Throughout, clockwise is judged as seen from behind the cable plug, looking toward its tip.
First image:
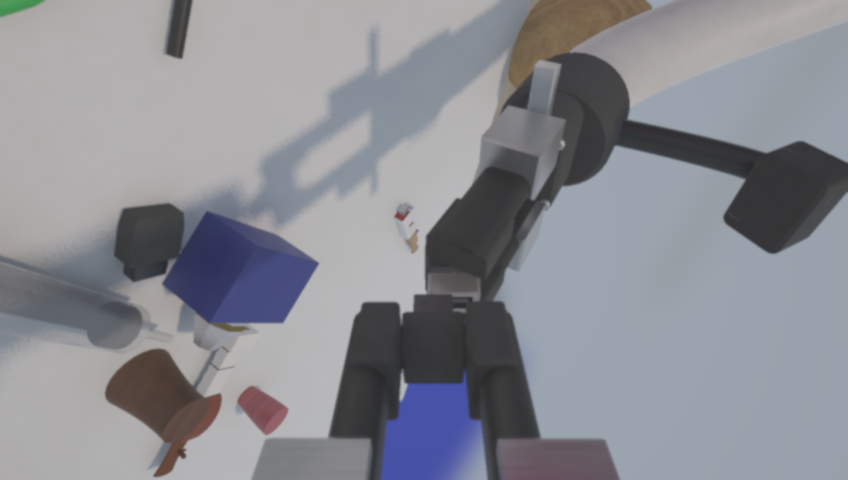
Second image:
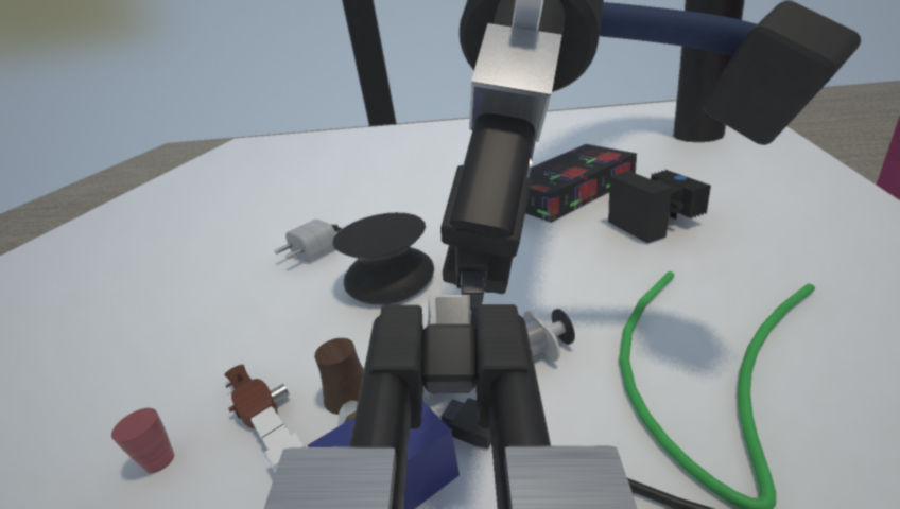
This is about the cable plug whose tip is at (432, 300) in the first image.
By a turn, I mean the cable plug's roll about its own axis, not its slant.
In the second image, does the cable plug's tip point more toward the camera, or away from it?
toward
